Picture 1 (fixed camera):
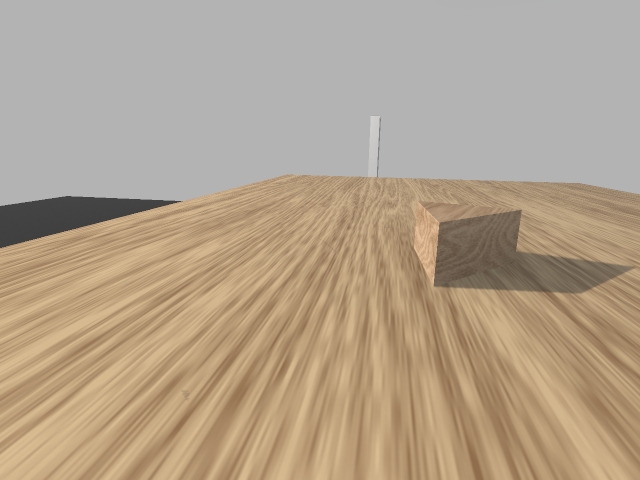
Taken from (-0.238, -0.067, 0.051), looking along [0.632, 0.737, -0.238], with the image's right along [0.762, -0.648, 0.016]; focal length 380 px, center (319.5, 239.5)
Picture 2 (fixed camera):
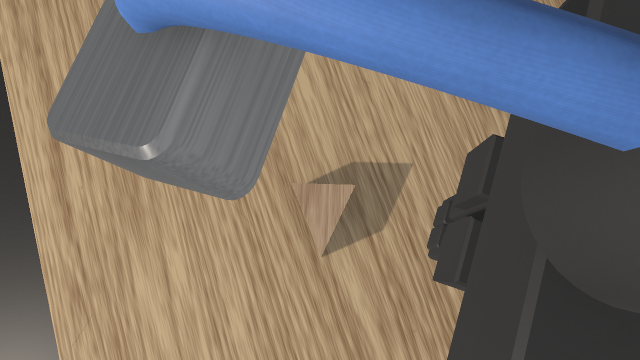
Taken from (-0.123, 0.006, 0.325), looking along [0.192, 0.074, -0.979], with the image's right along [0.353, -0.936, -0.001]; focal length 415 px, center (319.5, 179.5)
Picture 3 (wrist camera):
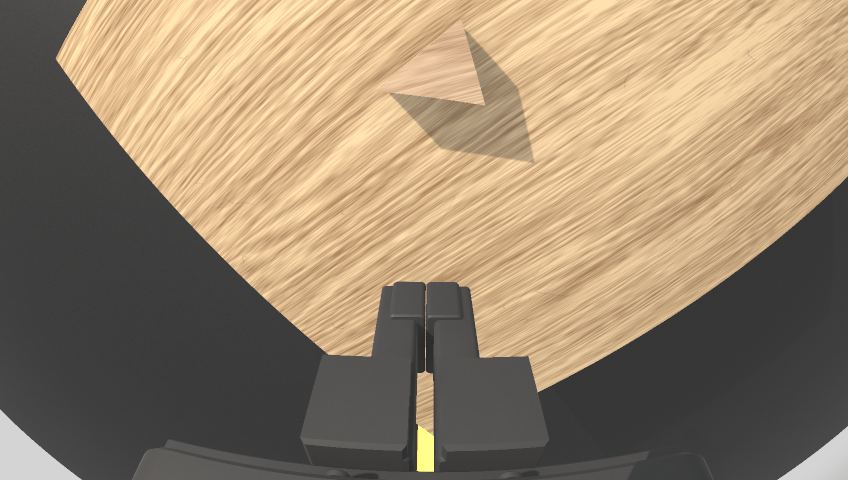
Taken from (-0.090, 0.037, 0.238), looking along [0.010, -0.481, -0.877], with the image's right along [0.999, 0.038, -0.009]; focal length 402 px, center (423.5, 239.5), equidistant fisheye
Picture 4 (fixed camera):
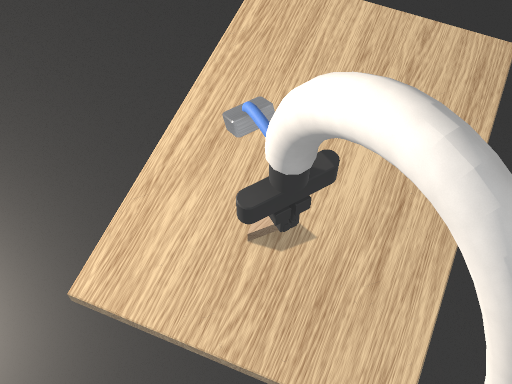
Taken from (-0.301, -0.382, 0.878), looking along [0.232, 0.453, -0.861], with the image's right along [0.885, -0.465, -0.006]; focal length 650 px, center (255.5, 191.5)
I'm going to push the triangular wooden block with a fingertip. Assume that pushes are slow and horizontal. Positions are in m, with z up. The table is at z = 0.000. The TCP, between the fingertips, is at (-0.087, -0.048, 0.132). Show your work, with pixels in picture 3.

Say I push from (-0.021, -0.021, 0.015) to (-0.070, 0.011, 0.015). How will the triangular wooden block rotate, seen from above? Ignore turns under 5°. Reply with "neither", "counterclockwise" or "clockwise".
Center of mass: (440, 69)
Path: (541, 148) to (462, 87)
Looking along the push, its line passes 0.001 m left of the center of mass.
That leaves almost no lever to turn it.
Answer: neither
